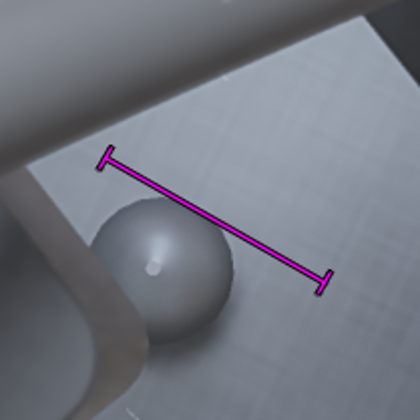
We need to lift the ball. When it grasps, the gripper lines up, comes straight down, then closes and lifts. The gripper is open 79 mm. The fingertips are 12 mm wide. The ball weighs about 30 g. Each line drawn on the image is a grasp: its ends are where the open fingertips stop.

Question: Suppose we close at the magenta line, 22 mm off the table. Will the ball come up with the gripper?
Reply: No
